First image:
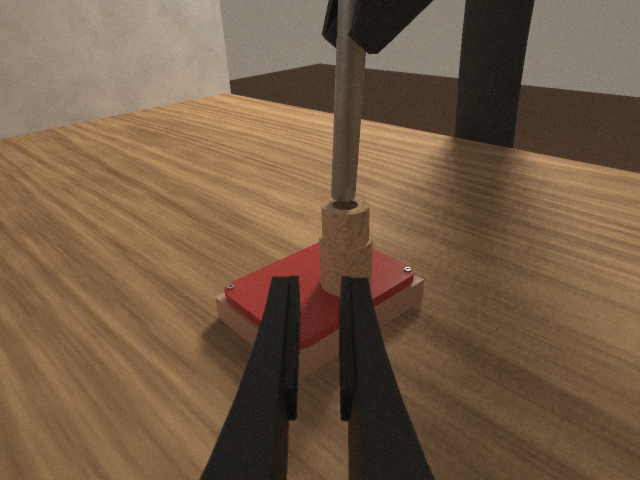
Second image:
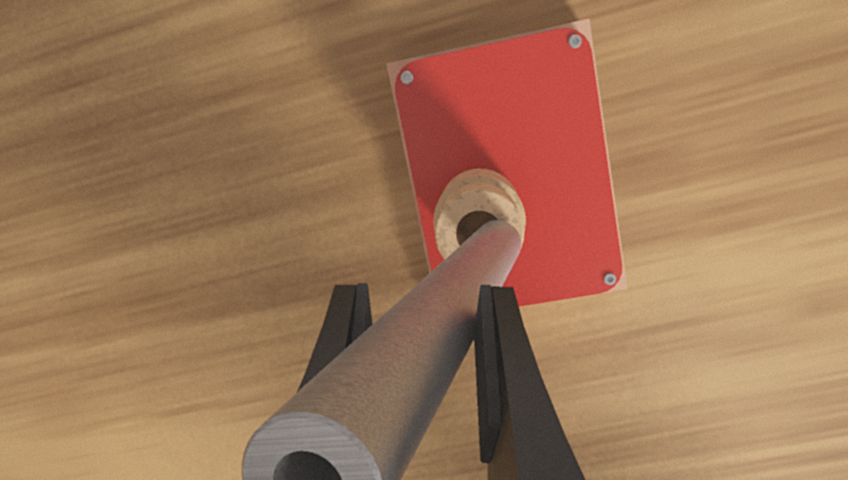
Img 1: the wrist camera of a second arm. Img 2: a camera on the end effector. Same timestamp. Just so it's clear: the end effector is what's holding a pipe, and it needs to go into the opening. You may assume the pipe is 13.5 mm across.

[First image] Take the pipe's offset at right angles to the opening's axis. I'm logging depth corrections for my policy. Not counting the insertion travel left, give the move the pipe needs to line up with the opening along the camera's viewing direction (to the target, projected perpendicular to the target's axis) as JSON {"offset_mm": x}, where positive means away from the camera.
{"offset_mm": -5.7}
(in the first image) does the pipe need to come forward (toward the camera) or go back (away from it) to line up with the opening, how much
forward, 5.7 mm
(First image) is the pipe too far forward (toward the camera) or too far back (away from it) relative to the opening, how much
too far back, 5.7 mm
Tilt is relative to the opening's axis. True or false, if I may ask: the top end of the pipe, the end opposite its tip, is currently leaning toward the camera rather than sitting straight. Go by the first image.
True
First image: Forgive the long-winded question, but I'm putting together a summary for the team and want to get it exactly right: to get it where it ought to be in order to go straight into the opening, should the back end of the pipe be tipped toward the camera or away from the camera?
Away
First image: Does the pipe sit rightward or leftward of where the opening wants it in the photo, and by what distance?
Leftward, 1.1 mm
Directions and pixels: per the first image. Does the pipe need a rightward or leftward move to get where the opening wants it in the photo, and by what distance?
Rightward, 1.1 mm
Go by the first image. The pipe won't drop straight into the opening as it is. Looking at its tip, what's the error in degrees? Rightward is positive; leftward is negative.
-3.4°
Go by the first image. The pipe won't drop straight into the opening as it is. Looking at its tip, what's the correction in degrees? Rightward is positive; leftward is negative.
+3.4°
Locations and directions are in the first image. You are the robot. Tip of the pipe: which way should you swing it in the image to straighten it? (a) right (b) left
a
